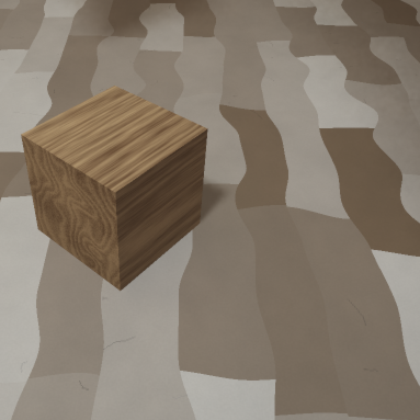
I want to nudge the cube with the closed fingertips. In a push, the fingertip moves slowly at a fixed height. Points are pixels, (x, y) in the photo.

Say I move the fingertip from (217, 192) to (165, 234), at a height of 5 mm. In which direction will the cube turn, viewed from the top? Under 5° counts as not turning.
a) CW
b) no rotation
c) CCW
a
